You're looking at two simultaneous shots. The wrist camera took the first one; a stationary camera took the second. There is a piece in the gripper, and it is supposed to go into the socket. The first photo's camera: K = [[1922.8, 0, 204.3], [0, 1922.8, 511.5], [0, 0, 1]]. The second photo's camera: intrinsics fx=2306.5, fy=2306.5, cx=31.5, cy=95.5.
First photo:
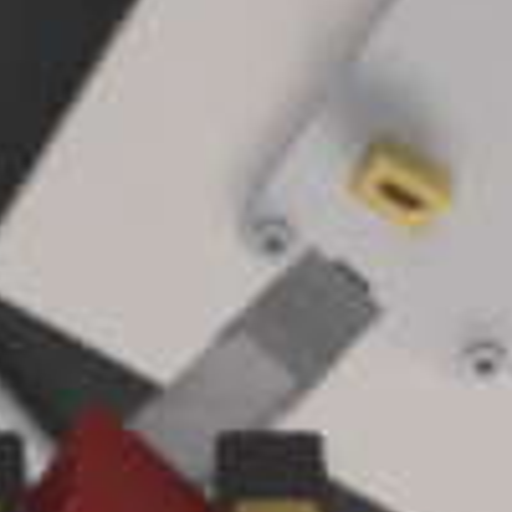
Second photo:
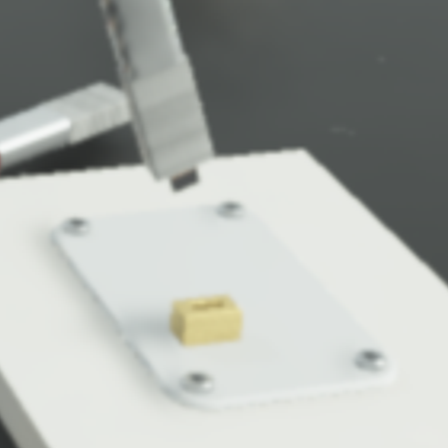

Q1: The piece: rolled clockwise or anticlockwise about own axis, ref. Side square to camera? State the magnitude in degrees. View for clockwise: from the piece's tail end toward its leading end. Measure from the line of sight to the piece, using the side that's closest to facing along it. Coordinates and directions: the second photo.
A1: Can't tell exactly from this view: somewhere between 23° clockwise and 24° anticlockwise. I'd look again from closer, or from another side.

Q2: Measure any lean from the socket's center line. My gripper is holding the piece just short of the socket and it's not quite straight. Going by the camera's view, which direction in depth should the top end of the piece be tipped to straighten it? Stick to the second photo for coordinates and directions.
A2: Away from the camera

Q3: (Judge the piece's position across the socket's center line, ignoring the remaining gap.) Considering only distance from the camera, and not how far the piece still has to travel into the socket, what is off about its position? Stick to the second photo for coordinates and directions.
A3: It is too close to the camera

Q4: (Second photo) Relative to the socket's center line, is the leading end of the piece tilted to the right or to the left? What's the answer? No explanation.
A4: right

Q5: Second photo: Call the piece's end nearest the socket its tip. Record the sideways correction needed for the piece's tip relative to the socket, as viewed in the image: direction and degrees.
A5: Left, 16°
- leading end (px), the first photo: [353, 275]
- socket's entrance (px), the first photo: [401, 197]
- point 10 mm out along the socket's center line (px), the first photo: [398, 241]
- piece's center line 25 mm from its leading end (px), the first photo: [256, 373]
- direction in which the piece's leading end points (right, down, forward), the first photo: [0.45, -0.48, 0.75]
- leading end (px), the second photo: [186, 186]
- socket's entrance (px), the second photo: [207, 304]
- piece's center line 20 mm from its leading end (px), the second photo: [160, 92]
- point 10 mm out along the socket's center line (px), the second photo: [211, 253]
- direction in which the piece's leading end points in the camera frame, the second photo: [0.26, 0.80, 0.54]
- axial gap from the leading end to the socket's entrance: 23.1 mm
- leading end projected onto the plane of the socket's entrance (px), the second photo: [177, 306]
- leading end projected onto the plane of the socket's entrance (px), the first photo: [364, 172]

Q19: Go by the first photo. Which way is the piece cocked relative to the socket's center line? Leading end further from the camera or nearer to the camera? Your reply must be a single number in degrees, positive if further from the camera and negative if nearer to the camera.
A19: 6
